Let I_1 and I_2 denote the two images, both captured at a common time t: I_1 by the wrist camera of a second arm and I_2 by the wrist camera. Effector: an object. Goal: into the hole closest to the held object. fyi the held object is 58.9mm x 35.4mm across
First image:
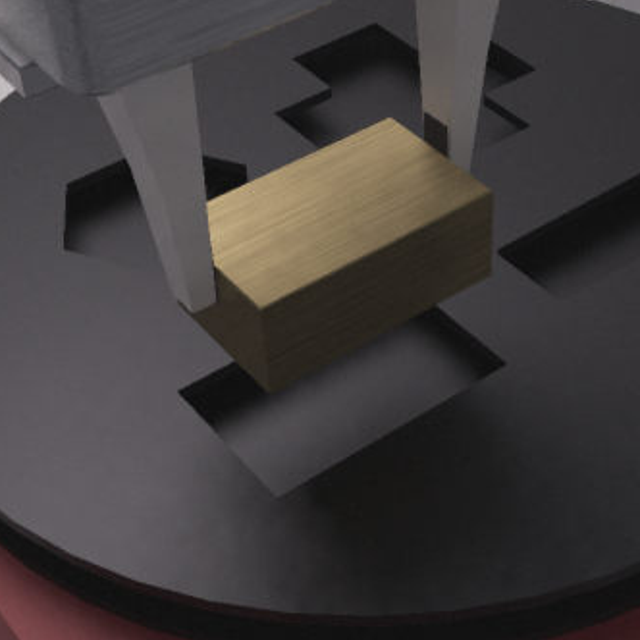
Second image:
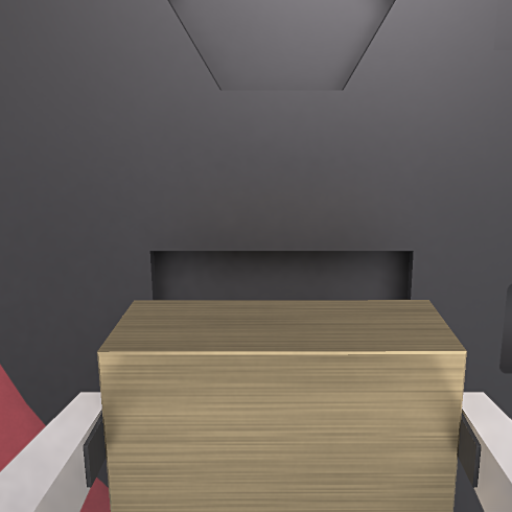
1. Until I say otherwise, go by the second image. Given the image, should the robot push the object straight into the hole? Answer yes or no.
Yes. It's lined up and straight, so guide it straight in.
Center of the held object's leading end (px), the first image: [335, 290]
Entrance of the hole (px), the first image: [342, 377]
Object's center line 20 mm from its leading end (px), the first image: [331, 219]
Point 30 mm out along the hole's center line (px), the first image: [335, 279]
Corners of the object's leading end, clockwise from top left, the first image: [178, 305], [393, 200], [491, 276], [269, 395]
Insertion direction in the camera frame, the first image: [0.04, 0.73, 0.68]
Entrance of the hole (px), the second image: [281, 329]
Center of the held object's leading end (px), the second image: [281, 380]
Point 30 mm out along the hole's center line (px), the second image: [281, 389]
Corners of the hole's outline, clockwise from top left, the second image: [150, 250], [413, 250], [404, 402], [158, 402]
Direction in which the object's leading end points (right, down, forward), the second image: [0.00, -0.23, 0.97]
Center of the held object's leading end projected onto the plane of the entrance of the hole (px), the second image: [281, 328]
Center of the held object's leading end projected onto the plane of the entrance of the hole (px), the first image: [342, 377]
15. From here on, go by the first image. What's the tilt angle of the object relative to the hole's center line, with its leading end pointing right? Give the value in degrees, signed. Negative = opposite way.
0
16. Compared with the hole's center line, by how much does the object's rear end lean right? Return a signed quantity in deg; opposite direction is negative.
0
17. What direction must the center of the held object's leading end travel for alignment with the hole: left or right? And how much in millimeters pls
Right, 0.1 mm
